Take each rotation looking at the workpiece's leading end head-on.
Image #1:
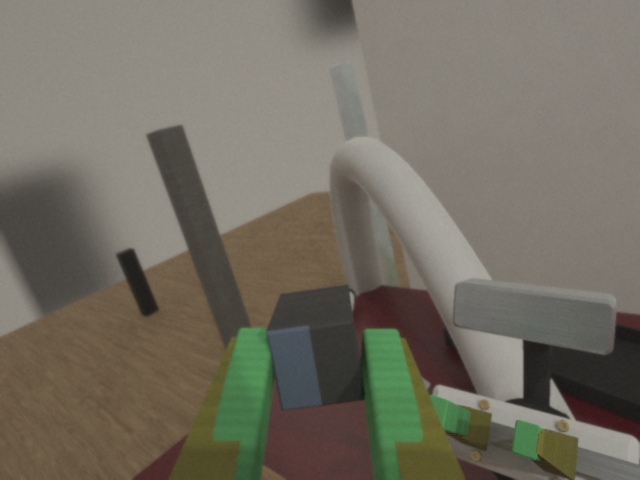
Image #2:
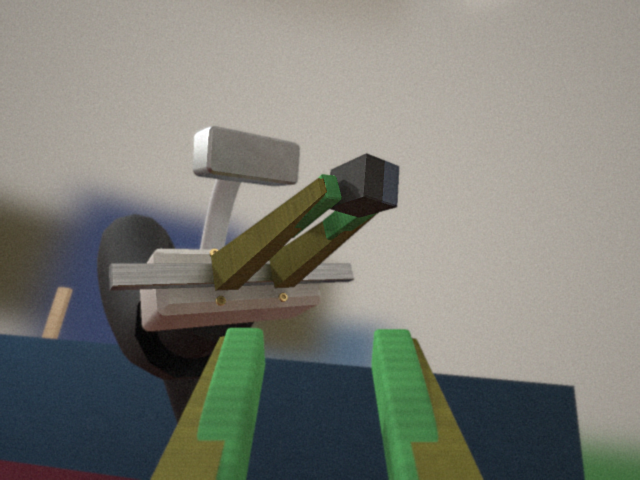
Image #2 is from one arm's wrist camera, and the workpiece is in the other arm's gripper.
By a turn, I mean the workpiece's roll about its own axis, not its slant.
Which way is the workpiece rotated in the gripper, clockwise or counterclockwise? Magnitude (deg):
9.5° clockwise

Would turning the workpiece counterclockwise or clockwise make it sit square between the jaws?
Counterclockwise
